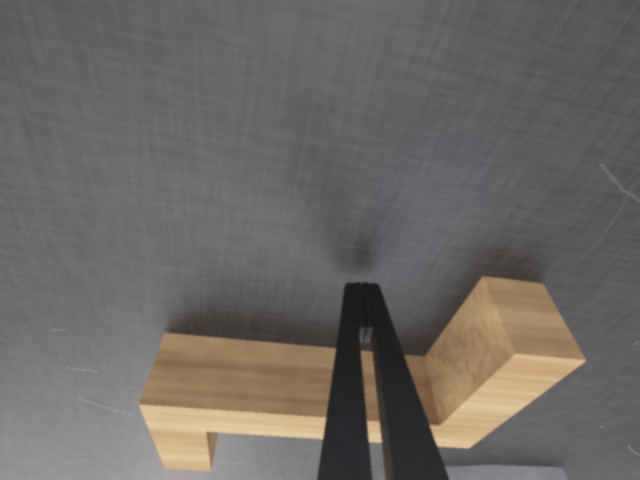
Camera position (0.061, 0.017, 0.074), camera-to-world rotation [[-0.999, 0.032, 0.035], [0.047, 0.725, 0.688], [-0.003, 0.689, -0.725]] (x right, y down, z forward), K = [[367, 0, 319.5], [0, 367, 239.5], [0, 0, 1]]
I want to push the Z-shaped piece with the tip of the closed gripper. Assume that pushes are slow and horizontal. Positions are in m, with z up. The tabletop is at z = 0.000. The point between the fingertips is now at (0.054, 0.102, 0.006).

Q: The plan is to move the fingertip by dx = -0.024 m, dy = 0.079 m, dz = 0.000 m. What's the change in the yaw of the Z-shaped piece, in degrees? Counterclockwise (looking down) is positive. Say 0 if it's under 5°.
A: -22

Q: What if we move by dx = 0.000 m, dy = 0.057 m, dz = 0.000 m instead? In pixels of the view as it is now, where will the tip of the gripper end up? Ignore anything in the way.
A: (356, 378)
